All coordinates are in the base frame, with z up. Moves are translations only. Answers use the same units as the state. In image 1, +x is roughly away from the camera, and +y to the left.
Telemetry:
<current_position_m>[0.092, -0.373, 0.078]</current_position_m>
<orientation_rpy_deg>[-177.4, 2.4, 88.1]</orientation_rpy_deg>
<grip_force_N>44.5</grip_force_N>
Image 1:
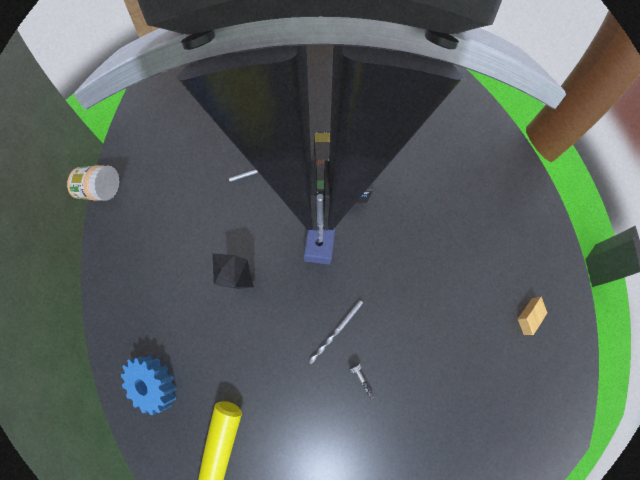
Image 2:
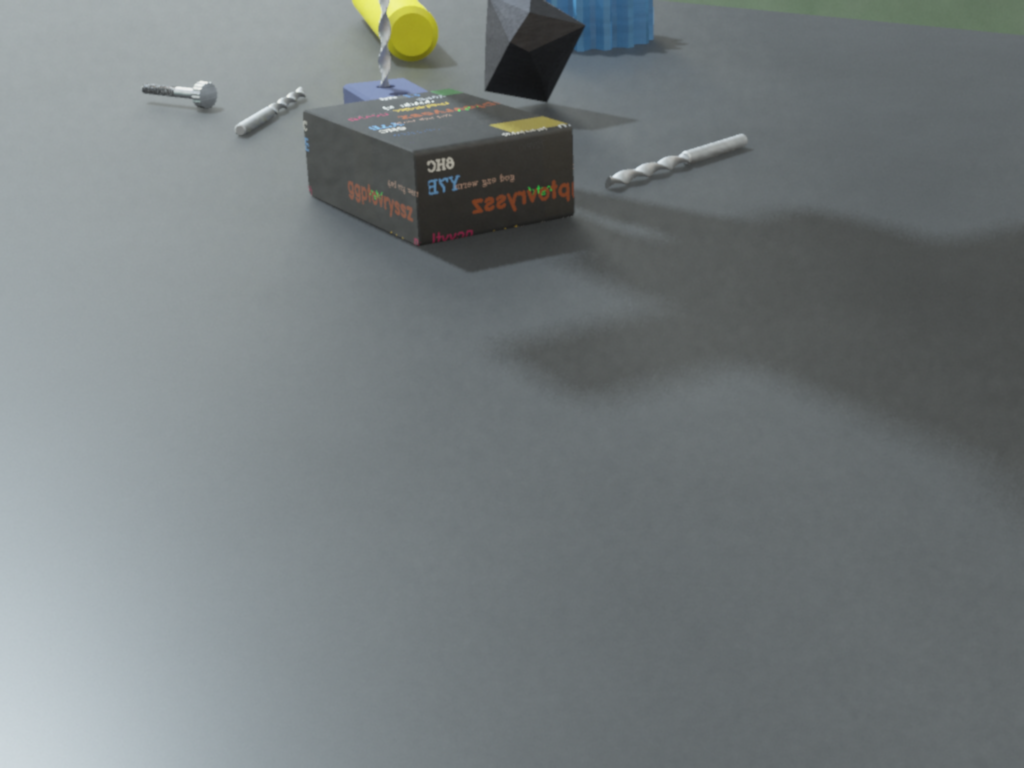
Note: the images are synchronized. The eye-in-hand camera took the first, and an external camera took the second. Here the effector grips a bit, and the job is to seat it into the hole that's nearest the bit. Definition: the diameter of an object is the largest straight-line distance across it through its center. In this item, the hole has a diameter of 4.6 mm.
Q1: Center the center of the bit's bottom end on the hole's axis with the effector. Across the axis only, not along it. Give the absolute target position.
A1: [0.091, -0.372, 0.078]
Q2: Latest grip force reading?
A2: 44.5 N
